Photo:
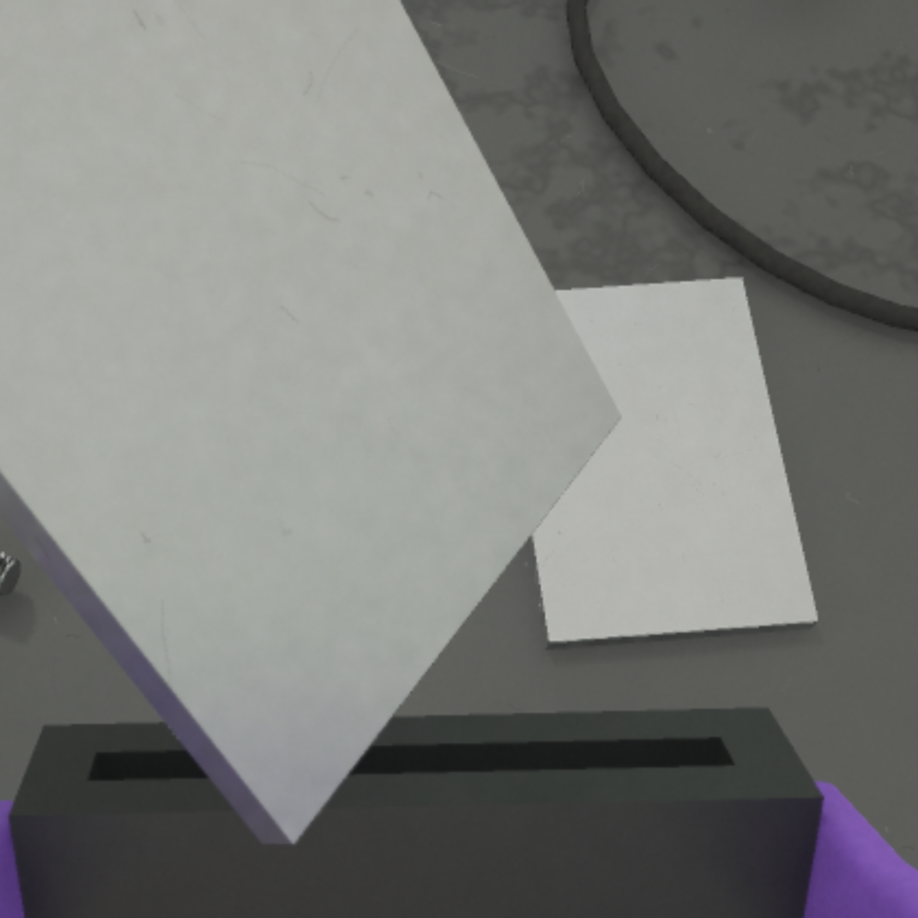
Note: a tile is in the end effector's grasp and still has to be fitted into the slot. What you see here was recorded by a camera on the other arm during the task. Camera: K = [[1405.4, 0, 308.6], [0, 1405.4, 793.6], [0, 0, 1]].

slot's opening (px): [407, 758]
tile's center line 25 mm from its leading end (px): [291, 348]
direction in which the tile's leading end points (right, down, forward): [0.54, 0.71, 0.44]
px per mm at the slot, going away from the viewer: 5.5
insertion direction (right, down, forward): [0.03, 0.87, 0.49]
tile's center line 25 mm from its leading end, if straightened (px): [466, 289]
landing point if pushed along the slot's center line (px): [457, 757]
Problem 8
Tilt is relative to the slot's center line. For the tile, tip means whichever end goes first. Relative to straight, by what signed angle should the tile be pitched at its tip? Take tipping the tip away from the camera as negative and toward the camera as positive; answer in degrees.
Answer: +5°
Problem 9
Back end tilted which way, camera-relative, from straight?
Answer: Toward the camera.
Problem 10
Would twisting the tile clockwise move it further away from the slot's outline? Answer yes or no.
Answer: No
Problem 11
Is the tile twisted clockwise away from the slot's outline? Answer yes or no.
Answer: No
